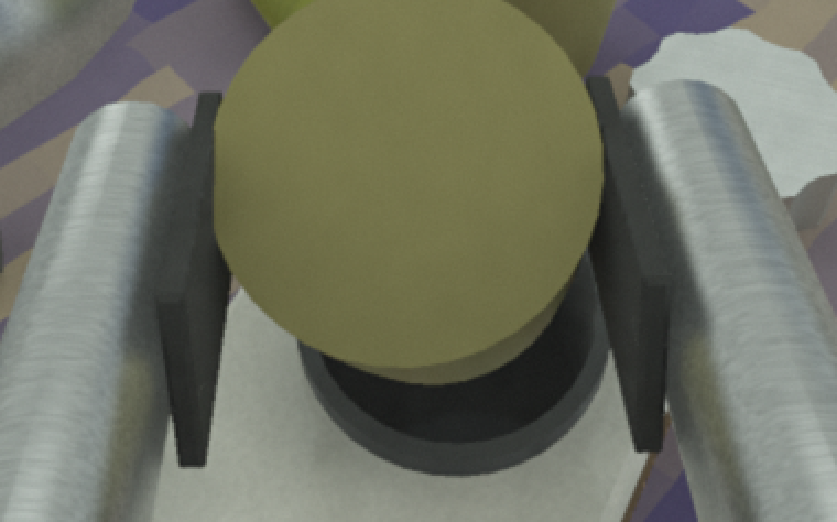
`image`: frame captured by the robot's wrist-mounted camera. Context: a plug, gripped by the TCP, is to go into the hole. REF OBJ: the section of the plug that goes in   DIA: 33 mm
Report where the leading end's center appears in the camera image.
(430,235)

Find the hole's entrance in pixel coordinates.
(452,299)

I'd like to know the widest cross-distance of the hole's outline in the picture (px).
287 px

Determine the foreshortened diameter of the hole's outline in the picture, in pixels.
268 px

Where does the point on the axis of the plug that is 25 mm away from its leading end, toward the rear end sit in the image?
(405,171)

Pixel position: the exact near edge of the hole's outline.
(454,443)

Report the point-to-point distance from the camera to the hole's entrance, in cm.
16.7 cm

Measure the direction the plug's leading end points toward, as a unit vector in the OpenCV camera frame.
[0.14, 0.44, 0.89]

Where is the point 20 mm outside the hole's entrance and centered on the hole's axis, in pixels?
(453,216)

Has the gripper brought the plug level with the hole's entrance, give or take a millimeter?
no

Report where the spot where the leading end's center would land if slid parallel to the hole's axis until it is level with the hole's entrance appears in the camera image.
(432,308)

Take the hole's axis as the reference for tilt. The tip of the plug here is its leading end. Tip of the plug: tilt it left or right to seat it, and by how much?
Left by 5°

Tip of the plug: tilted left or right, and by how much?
Right by 5°

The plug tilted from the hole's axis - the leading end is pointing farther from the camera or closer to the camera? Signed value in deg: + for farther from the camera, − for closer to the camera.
14

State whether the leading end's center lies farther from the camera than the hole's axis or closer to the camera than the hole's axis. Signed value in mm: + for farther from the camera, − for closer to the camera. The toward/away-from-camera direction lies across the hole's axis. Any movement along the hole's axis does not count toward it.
-1.2

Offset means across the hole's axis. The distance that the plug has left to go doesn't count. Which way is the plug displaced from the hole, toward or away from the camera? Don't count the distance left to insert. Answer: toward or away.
toward

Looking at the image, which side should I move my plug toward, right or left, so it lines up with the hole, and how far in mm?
Right, 2.4 mm

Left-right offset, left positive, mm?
2.4 mm
